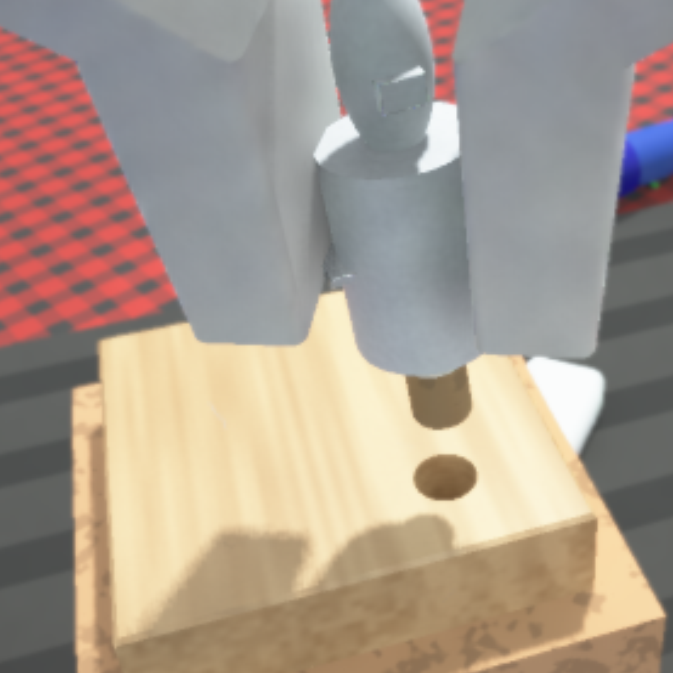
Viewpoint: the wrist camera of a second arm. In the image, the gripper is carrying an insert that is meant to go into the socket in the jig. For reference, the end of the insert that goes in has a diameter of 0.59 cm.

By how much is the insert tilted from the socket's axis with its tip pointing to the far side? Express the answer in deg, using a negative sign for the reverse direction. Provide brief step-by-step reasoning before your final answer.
If it were straight, the insert would be seen about 48° from end-on
It's seen about 49° from end-on
Its tail end leans 49 - 48 = 1° to the far side, so its tip points to the near side
So: -1
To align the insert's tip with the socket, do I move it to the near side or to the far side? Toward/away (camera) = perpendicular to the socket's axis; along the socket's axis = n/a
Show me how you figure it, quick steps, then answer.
Tip at (442, 409), socket at (445, 476)
Gap along the axis ≈ 11.2 mm
Pushed straight in, it lands at (447, 490)
Its miss has a component of 14.0 px to the near side
Scale that way ≈ 7.07 px/mm
Offset = 14.0 / 7.07 = 2.0 mm
So: Far side
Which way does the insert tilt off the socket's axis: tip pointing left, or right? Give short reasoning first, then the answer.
Tip at (442, 409)
30 mm back along its center line: (395, 133)
If it were straight, that would be at (425, 135)
The difference has a component of 29.7 px left
At about 12.3 px/mm, that's 29.7 / 12.3 = 2.4 mm
Its tail end leans asin(2.4 / 30) = 5° that way, so its tip points right
So: Right
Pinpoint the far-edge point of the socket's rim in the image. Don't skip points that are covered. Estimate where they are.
(443, 453)
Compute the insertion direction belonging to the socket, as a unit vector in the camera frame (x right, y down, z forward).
[0.03, 0.81, 0.58]
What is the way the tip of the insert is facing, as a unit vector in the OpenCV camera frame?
[0.11, 0.82, 0.56]
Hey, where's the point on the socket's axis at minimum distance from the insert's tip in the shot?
(440, 396)
